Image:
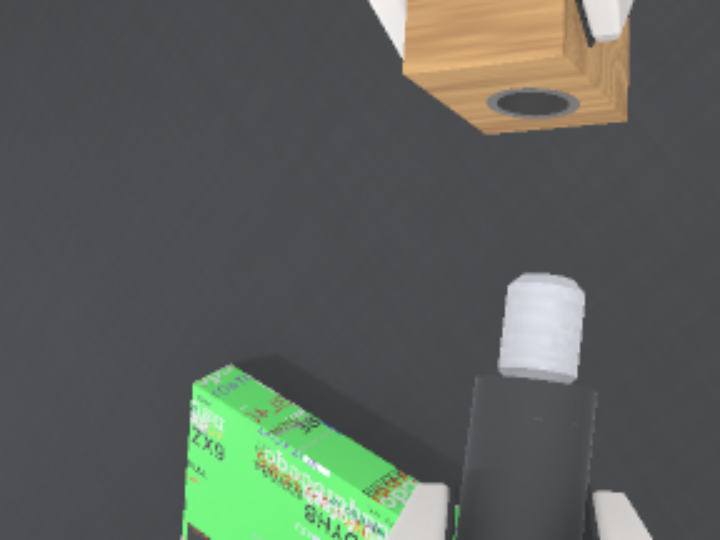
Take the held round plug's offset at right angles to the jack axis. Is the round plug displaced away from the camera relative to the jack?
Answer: No

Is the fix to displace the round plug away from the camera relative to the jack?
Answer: Yes

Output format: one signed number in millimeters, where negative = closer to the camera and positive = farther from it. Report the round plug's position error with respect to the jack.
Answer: -10.8

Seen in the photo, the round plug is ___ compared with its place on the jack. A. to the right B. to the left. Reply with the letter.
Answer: A

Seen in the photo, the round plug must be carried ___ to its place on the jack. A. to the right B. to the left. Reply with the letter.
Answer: B

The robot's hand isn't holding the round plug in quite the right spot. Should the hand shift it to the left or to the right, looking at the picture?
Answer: It should shift it to the left.

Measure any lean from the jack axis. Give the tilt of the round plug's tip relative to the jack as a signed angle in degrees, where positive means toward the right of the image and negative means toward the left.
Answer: +4.8°

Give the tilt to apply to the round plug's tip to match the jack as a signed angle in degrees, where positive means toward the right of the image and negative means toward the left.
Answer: -4.8°

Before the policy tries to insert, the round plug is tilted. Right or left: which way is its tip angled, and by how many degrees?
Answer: Right, 4.8 degrees
